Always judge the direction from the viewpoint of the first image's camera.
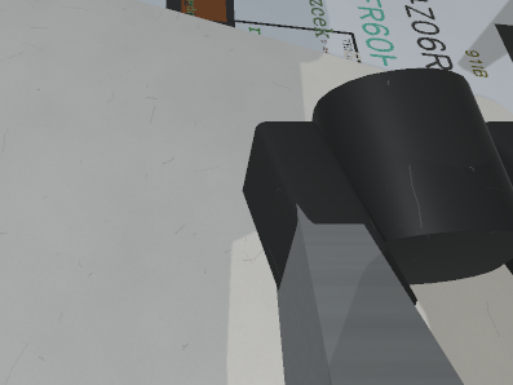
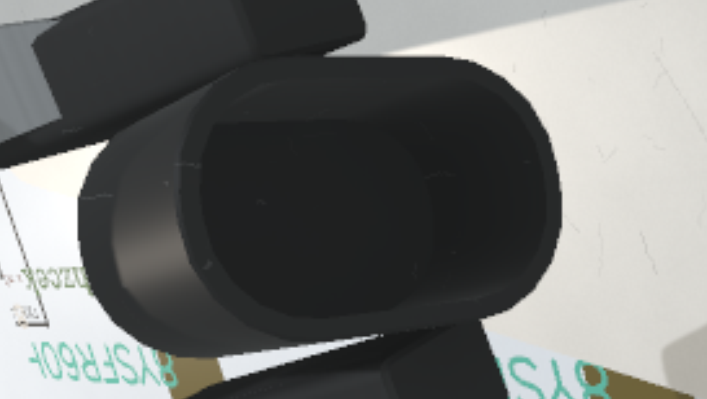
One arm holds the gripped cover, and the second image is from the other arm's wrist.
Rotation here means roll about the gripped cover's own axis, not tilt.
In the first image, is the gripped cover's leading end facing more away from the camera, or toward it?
away

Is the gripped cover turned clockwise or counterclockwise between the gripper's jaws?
counterclockwise

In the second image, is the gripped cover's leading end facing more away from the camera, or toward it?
toward

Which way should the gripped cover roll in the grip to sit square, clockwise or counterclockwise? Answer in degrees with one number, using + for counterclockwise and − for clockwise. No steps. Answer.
-15.2
